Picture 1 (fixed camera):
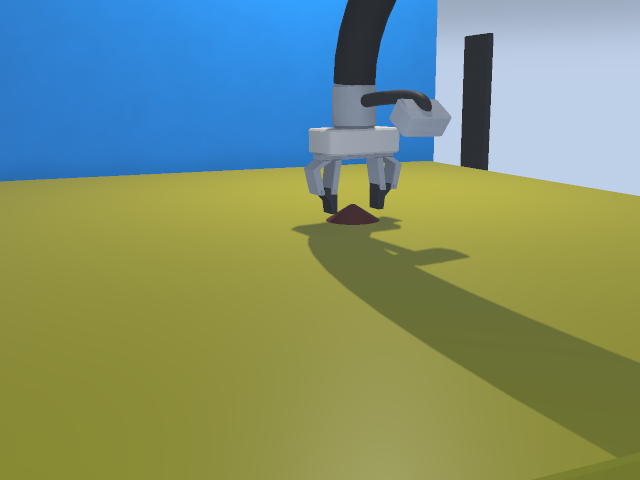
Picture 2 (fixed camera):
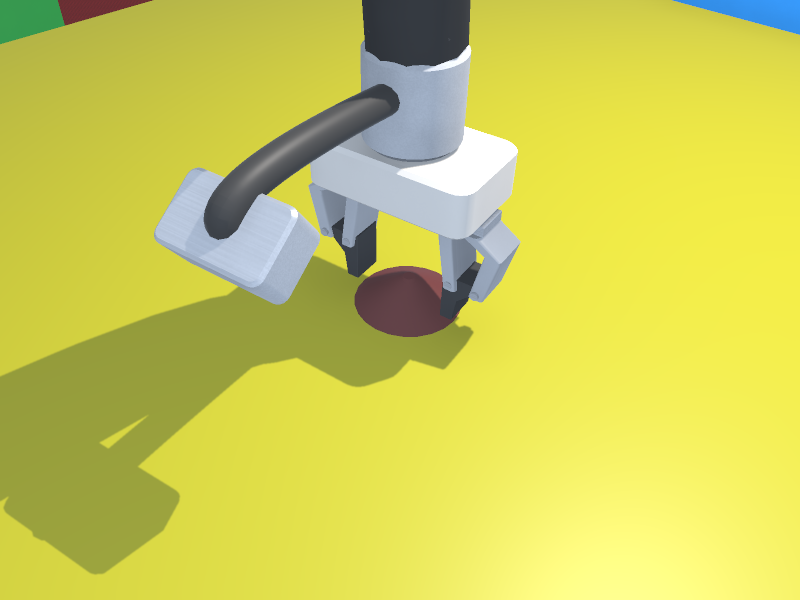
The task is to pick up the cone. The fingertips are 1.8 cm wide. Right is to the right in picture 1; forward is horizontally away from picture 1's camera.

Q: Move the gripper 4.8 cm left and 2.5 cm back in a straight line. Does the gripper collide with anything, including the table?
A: Yes
